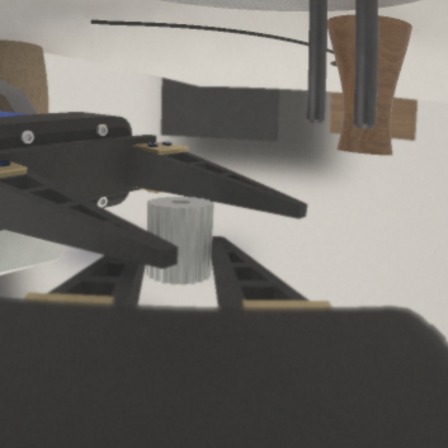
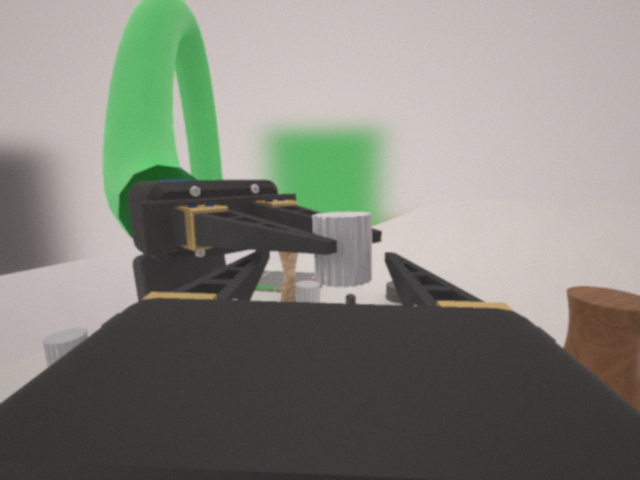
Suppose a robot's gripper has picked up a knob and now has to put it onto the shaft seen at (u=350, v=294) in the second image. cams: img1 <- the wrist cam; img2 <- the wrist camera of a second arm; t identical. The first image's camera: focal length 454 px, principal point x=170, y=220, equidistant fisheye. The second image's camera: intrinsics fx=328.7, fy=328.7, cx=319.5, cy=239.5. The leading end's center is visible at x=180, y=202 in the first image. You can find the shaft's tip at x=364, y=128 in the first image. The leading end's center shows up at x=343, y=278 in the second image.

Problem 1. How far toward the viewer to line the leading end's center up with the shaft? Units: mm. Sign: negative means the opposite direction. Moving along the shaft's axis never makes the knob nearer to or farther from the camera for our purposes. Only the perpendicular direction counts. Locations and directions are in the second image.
-55
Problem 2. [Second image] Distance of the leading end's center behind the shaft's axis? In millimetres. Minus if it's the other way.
-55
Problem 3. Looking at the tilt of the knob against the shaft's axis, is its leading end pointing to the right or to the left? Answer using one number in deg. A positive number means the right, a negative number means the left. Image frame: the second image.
1.1
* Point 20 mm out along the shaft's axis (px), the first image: x=357, y=209
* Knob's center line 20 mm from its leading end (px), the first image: x=179, y=263
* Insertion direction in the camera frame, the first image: [0.02, -0.97, -0.24]
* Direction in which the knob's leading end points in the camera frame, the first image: [0.02, -0.98, -0.21]
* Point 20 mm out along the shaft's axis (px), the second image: x=350, y=258
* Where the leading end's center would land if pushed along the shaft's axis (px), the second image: x=343, y=345
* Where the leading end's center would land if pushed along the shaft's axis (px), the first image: x=182, y=116
